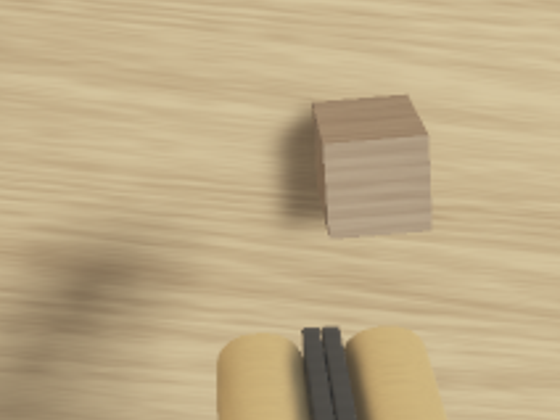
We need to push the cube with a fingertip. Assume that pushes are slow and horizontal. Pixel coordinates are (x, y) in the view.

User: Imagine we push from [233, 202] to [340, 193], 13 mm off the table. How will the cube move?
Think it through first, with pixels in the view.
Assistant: In the view, it goes mostly right.
The center of mass is at [369, 164]. Projected to the push's height, it's at [372, 170].
The push's line passes below the center of mass.
Pushing right, below the center of mass, turns it counterclockwise.
Answer: It slides, and turns counterclockwise by about 40° (seen from above).
